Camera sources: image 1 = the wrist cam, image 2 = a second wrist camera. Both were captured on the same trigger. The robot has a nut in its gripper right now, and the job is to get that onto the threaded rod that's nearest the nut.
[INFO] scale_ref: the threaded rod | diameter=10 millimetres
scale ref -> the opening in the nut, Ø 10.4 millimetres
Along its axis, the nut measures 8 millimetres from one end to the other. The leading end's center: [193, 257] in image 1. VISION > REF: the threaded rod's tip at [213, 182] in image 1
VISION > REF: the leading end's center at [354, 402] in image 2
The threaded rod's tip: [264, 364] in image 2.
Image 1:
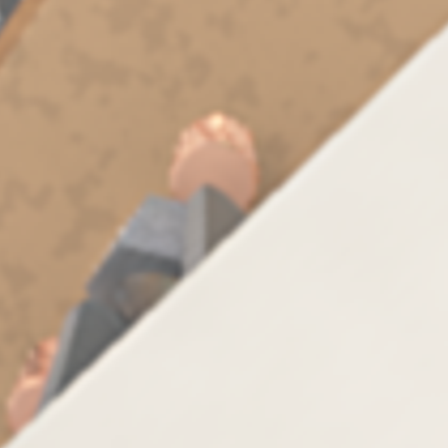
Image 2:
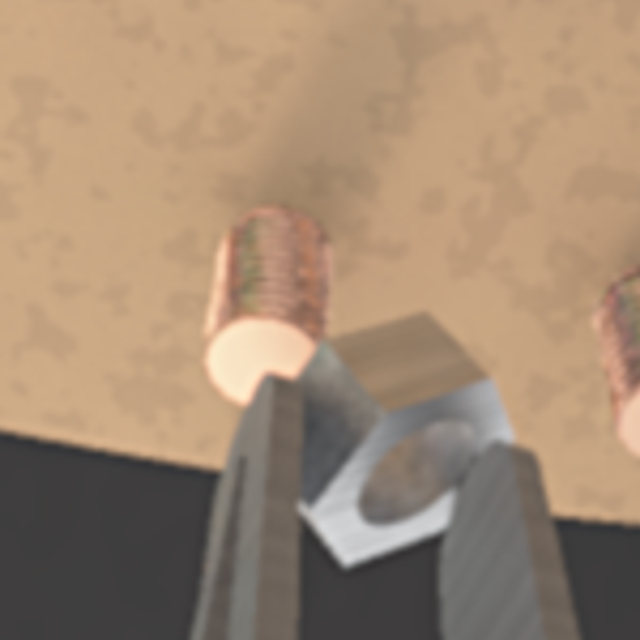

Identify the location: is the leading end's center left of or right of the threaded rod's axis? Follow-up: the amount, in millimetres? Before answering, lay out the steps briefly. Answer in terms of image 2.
Leading end at [354, 402], threaded rod at [264, 364]
Gap along the axis ≈ 5.8 mm
Pushed straight on, it lands at [355, 356]
Its miss has a component of 90.3 px right
Scale that way ≈ 12.63 px/mm
Offset = 90.3 / 12.63 = 7.1 mm
=> 7.1 mm right
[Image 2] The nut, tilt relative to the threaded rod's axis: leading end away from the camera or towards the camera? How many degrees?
6° towards
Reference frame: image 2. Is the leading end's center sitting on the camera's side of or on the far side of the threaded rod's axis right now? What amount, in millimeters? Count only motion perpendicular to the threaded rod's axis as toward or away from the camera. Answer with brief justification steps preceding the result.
Image 2: leading end at [354, 402], threaded rod at [264, 364]
Image 1: leading end at [193, 257], threaded rod at [213, 182]
Let g be the gap along the axis, d the offset away from image 2's camera, and s the offset to the right in image 2
s ≈ 7.1 mm
In image 2 it looks 2.1 mm out along the axis: 0.63 g + 0.78 d - 0.04 s = 2.1
In image 1 it looks -1.2 mm across the axis (right is positive): -0.93 d - 0.37 s = -1.2
Solving: g = 5.7 mm, d = -1.5 mm
=> 1.5 mm to the camera's side
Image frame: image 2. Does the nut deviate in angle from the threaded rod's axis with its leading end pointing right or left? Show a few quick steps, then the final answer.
Leading end at [354, 402]
10 mm back along its center line: [429, 488]
If it were straight, that would be at [351, 491]
The difference has a component of 79.4 px right
At about 14.08 px/mm, that's 79.4 / 14.08 = 5.6 mm
Its back end leans asin(5.6 / 10) = 34° that way, so its leading end points left
=> left
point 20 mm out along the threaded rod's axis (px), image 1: [208, 225]
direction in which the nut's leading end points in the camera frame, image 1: [0.38, -0.52, 0.76]
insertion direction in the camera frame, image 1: [0.05, -0.09, 1.00]
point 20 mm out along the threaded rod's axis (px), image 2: [243, 541]
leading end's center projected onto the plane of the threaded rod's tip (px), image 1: [195, 244]
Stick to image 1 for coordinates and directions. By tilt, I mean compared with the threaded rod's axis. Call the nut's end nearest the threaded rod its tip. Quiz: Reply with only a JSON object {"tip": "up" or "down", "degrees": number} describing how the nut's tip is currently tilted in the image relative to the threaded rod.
{"tip": "up", "degrees": 27}
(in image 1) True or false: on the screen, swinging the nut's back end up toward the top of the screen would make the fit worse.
False
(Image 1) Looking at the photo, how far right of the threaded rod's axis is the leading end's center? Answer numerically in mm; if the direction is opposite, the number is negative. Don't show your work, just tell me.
-2.0
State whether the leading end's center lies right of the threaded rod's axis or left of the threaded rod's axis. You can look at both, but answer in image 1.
left
